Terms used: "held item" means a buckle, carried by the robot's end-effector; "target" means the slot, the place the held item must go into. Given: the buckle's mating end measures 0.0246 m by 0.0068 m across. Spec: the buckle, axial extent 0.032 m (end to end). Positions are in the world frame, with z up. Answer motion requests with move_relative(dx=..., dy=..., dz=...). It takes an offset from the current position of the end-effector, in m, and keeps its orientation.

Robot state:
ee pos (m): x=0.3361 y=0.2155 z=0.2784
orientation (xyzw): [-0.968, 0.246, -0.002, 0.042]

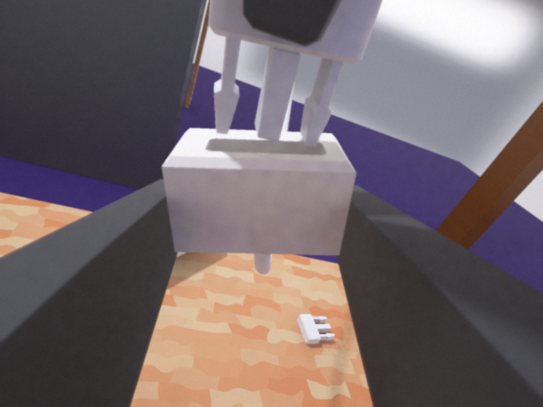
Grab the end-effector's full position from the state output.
x=0.3361 y=0.2155 z=0.2784
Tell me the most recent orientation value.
[-0.968, 0.246, -0.002, 0.042]
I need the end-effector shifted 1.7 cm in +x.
move_relative(dx=0.0170, dy=0.0000, dz=0.0000)
